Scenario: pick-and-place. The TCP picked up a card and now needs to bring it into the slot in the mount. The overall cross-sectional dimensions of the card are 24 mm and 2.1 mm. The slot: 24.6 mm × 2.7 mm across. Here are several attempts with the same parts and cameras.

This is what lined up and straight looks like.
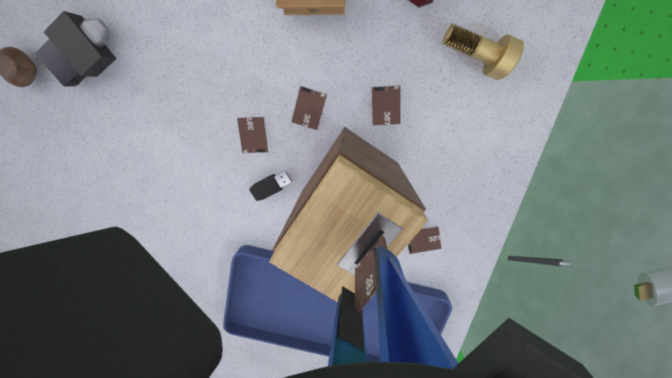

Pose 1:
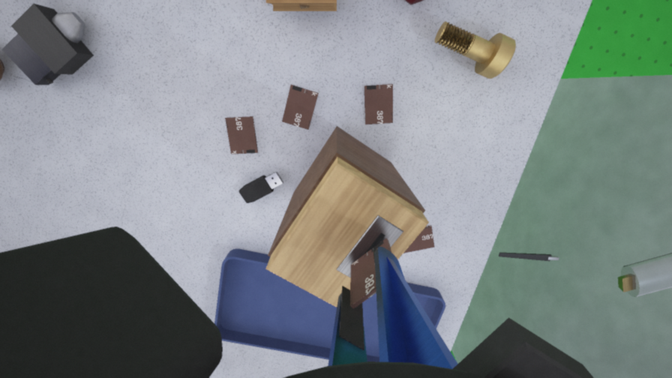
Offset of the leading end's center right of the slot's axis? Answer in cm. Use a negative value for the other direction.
0.00
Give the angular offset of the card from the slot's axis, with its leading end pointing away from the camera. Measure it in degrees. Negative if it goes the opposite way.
+1
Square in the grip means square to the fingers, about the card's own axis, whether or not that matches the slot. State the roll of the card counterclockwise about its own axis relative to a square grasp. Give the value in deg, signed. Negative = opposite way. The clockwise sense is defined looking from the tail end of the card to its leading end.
-14
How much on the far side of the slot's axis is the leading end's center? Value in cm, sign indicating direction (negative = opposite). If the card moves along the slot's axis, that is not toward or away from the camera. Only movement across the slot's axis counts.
0.00
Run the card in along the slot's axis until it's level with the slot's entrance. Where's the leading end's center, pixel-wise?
(369, 251)

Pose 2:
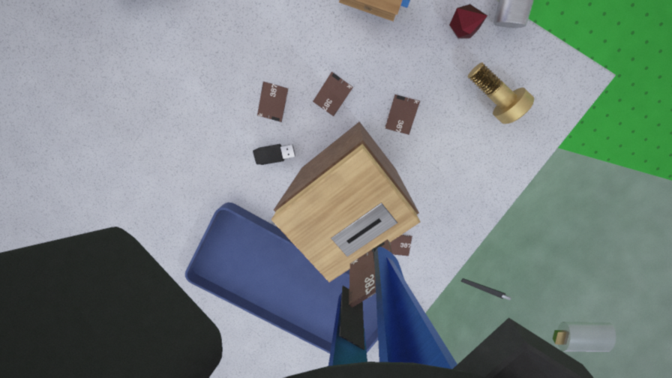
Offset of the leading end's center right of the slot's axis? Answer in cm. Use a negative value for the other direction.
+0.21
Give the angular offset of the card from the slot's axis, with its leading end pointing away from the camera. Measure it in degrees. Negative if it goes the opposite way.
0
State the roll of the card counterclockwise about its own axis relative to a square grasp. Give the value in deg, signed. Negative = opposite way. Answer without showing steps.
-18
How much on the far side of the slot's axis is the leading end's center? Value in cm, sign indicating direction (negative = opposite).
0.00
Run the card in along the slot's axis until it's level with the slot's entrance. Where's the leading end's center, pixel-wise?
(367, 230)

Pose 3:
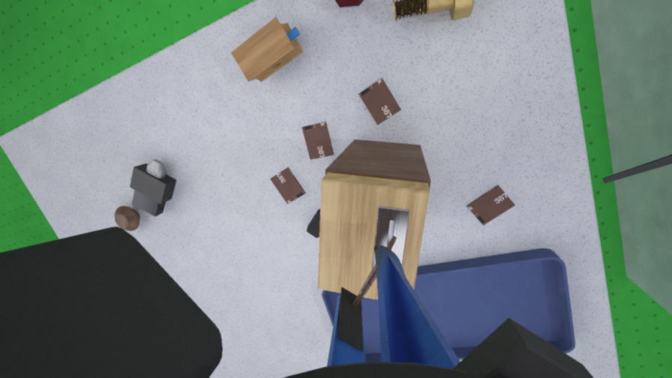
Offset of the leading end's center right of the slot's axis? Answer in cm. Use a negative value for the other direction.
-0.22
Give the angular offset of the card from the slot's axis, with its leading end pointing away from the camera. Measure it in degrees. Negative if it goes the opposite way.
-1
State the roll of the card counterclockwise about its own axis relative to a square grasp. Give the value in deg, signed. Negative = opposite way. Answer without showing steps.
+7
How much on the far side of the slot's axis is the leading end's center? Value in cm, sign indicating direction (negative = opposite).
+0.19
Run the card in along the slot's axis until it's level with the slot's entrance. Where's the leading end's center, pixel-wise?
(385, 243)
